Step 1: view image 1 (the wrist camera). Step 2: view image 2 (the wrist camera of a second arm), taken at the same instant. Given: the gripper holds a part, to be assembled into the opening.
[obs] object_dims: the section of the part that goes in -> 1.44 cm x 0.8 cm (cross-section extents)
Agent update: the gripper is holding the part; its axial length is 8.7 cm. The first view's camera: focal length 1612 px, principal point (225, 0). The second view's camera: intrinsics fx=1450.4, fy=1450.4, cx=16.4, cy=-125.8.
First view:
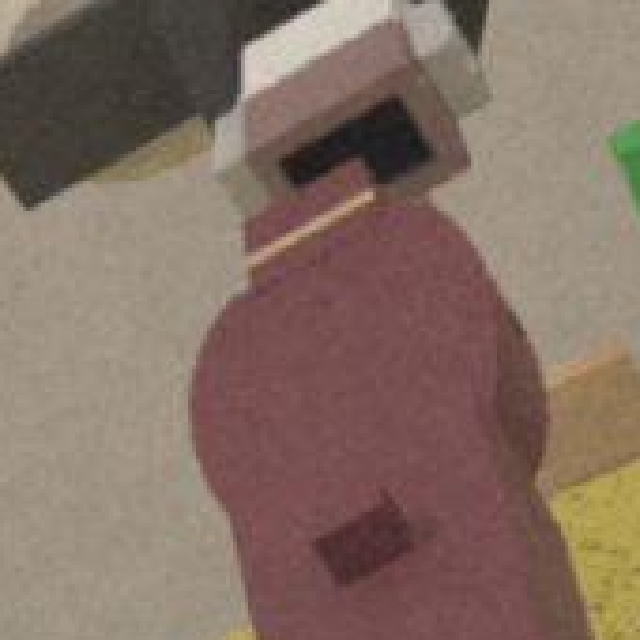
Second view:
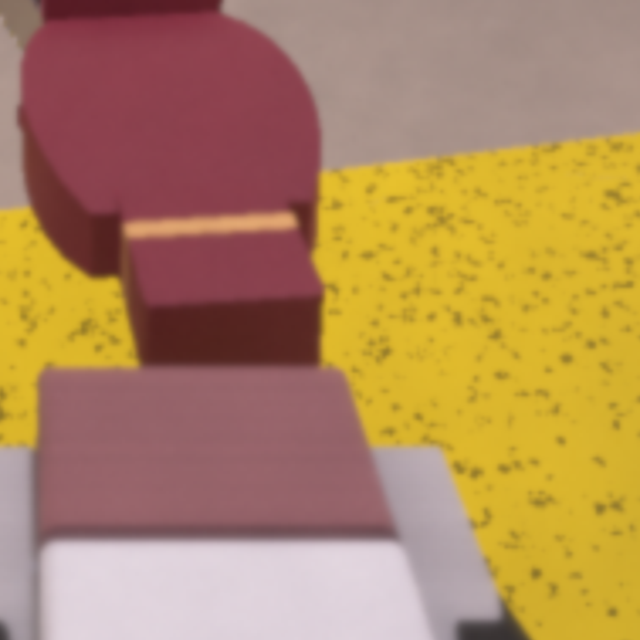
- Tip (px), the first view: (318, 217)
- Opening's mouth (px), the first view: (357, 160)
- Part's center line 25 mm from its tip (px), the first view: (347, 330)
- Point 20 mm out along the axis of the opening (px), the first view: (370, 243)
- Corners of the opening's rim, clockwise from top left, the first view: (279, 162), (396, 97), (434, 158), (319, 222)
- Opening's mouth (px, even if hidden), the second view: (187, 452)
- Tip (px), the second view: (235, 341)
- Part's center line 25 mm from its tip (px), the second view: (179, 175)
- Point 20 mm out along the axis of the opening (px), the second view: (161, 286)
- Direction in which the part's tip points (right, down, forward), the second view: [0.07, 0.32, -0.94]
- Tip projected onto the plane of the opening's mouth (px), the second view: (257, 438)
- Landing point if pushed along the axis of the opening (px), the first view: (314, 173)
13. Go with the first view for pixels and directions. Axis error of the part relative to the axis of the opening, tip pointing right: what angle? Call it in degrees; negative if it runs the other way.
-4
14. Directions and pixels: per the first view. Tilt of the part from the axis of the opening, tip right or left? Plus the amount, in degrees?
4 degrees left
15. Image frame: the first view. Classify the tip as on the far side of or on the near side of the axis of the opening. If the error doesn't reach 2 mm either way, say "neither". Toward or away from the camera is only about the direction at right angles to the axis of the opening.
neither
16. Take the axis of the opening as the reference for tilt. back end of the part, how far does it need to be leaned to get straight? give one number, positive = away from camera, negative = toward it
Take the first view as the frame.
+2°
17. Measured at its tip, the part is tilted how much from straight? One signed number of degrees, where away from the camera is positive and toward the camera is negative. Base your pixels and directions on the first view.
+2°
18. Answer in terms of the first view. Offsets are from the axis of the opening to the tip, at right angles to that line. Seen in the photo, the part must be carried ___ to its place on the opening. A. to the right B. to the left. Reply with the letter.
A
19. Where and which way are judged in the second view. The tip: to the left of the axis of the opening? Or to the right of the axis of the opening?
Right
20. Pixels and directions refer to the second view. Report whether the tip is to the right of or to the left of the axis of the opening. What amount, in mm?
5.1 mm right
